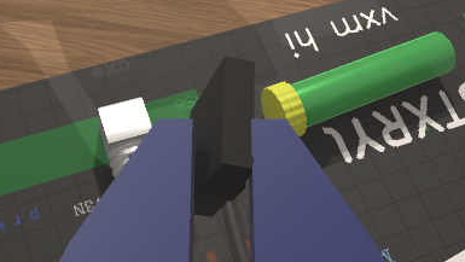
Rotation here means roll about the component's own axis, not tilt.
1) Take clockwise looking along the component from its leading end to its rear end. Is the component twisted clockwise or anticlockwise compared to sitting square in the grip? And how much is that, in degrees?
Anticlockwise, 19 deg
